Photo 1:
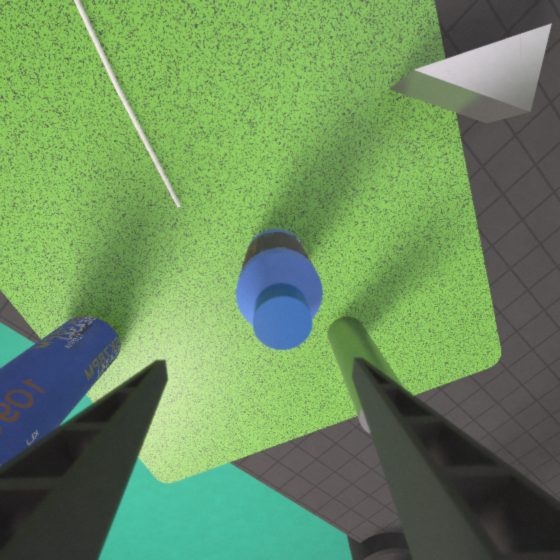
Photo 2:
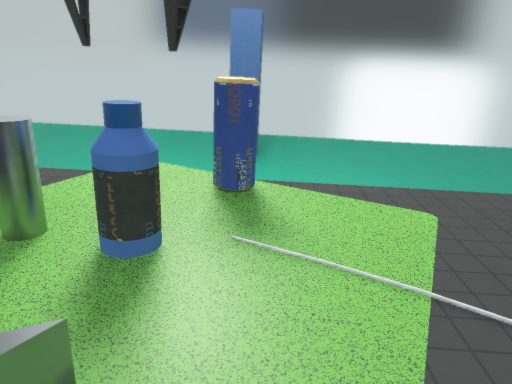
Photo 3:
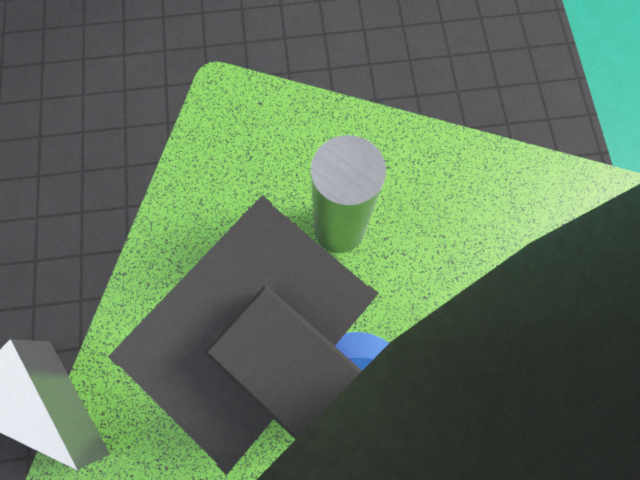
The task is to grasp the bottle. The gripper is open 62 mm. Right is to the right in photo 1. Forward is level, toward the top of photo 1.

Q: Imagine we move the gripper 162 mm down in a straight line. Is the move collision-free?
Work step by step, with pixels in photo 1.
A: Path of the gripper's tip: (261, 368) to (264, 253)
Height above the table: 158 mm to -4 mm
After 69 mm, a finger hits the bottle at (318, 299).
Answer: No
